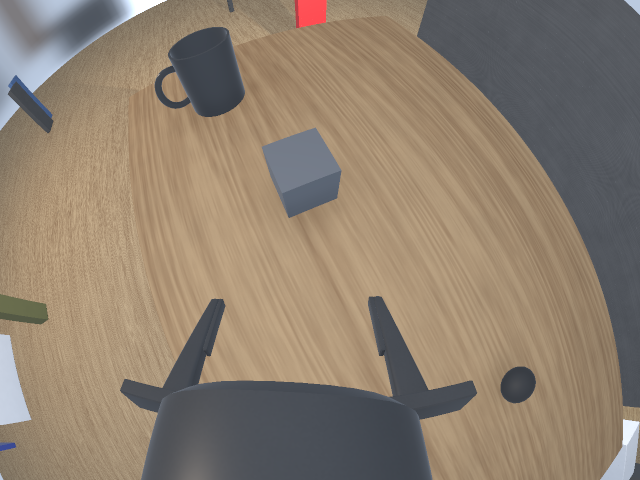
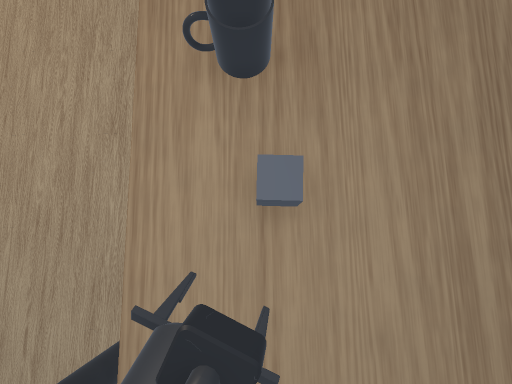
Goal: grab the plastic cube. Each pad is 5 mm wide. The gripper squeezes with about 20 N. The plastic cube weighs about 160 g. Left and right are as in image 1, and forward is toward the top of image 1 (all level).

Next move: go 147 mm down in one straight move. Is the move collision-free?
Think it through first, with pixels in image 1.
Path of the gripper's tip: (294, 302) to (307, 311)
Height above the table: 135 mm to -12 mm
After 133 mm, a finger hits the table at (342, 311).
Answer: No.
